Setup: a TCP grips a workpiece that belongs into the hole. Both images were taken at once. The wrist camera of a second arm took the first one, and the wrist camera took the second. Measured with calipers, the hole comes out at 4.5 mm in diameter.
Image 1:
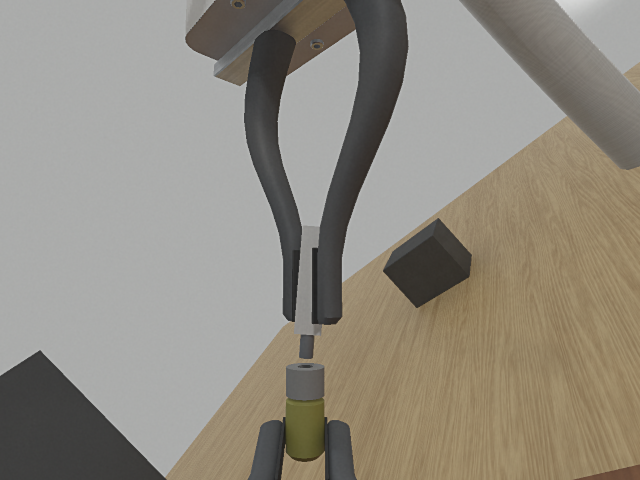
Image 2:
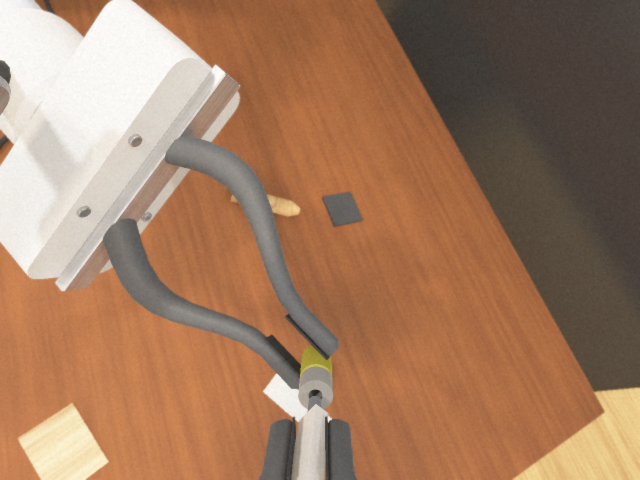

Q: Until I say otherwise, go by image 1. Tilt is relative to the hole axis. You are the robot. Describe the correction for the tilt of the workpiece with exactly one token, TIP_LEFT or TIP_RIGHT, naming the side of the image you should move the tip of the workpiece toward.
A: TIP_RIGHT
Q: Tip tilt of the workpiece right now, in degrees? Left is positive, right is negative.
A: +4°
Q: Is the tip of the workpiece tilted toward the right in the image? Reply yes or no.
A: no
